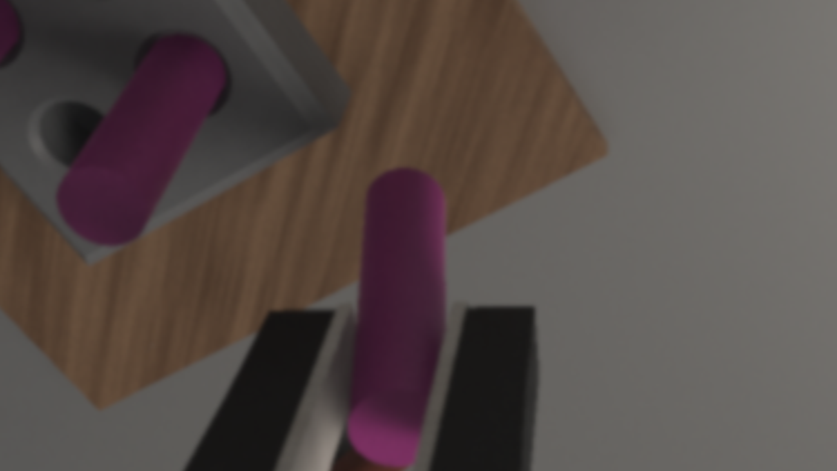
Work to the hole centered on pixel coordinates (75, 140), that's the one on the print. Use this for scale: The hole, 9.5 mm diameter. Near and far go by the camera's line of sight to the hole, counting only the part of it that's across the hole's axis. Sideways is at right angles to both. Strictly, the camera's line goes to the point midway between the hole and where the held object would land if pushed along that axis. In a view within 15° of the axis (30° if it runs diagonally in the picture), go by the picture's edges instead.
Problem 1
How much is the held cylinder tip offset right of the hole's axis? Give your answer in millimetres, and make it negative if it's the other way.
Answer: 37.2
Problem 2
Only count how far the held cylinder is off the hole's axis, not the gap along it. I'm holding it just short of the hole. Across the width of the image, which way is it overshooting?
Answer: To the right.
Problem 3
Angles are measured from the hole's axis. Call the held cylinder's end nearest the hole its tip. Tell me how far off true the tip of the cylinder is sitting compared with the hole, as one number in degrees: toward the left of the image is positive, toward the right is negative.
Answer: 6°
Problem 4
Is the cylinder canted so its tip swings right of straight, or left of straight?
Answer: Left
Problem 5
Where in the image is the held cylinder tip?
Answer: (405, 202)
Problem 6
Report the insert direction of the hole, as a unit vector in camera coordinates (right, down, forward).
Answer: [0.07, -0.60, 0.80]
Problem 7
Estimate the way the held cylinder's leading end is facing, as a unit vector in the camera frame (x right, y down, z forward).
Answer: [-0.05, -0.60, 0.80]
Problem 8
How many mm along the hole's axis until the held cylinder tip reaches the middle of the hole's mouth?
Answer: 9.1 mm
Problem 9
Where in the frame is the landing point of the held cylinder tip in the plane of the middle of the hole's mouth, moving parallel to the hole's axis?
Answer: (415, 164)
